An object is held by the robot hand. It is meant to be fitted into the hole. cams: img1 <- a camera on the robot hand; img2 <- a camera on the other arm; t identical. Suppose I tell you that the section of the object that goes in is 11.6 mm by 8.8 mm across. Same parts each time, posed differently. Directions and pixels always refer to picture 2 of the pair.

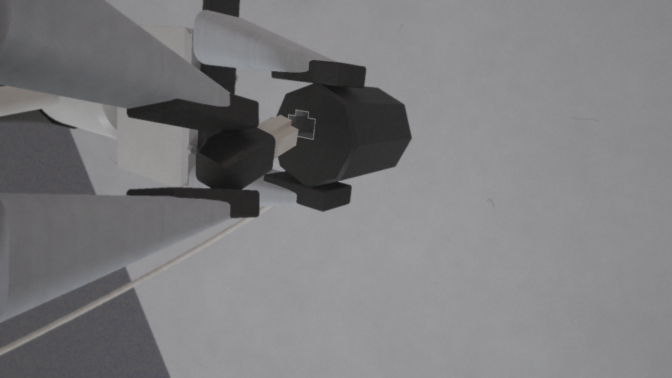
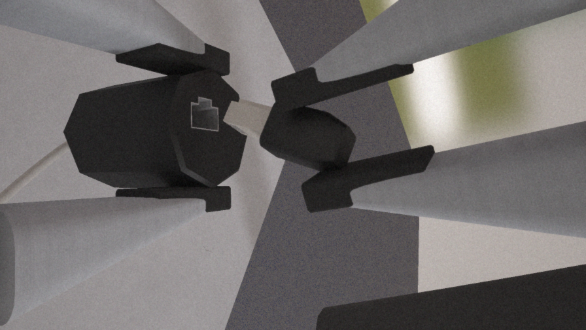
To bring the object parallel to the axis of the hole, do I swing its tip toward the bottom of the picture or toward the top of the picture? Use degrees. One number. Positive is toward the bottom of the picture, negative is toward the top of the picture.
17
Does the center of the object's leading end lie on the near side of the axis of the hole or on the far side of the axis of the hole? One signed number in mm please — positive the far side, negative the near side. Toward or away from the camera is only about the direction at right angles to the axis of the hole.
1.1
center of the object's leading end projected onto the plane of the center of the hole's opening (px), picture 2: [207, 120]

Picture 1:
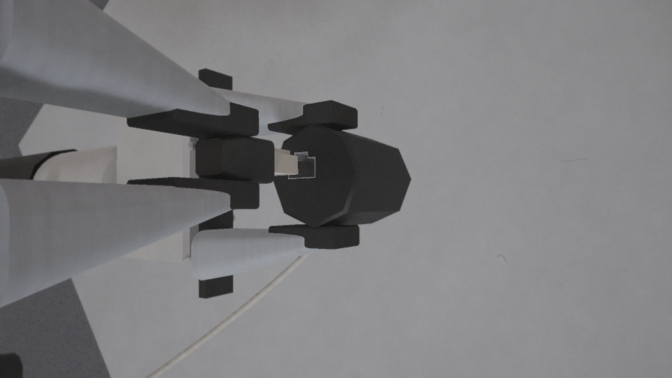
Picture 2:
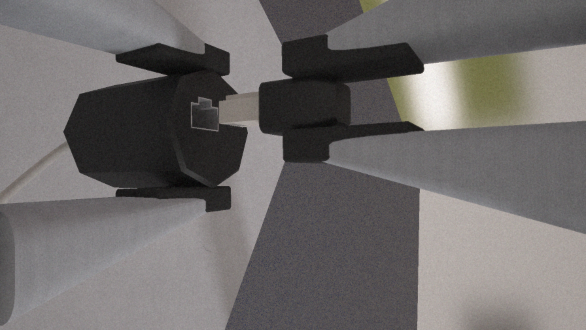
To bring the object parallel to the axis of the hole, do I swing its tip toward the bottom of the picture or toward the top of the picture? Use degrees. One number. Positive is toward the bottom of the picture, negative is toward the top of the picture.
0
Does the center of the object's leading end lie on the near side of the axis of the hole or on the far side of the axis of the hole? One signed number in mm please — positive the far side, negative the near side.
0.0
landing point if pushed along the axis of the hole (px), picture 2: [205, 117]

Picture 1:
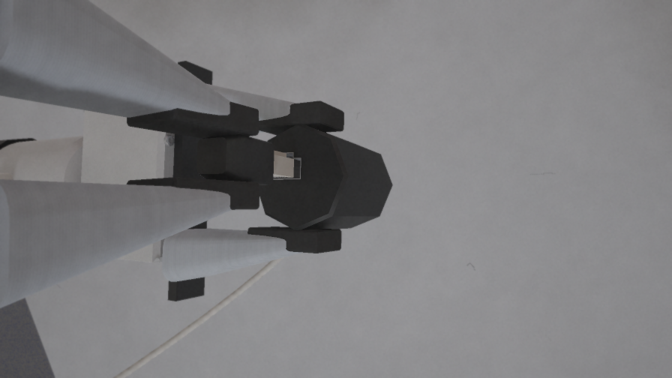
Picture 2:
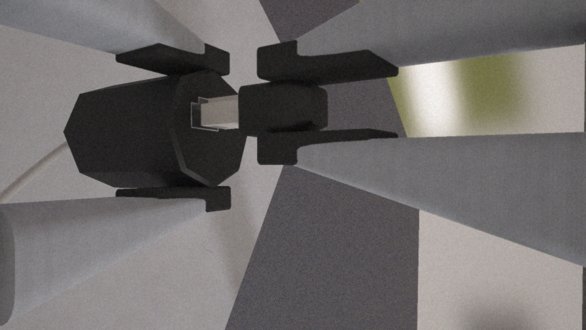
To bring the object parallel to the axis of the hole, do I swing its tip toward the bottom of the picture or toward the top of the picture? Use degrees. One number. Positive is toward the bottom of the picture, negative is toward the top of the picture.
0
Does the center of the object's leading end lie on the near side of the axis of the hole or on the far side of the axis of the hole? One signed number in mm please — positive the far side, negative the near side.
-0.2
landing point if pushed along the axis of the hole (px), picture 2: [204, 118]

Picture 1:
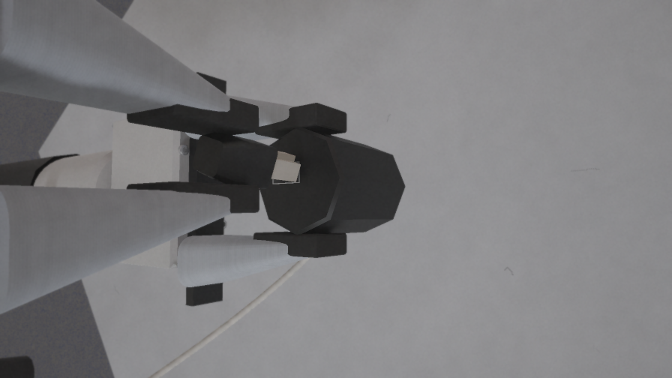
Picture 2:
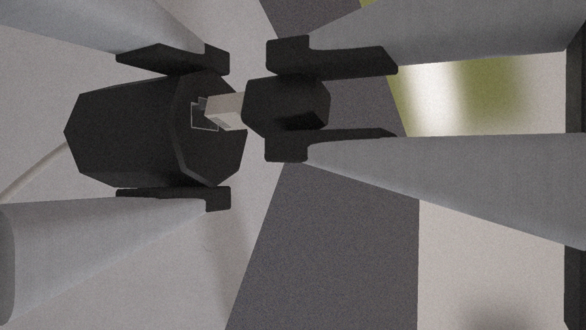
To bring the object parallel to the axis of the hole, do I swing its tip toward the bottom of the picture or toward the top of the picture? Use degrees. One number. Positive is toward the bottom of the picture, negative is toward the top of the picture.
0
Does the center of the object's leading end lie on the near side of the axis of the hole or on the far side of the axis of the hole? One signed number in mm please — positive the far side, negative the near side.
2.8
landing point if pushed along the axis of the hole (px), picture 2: [210, 114]
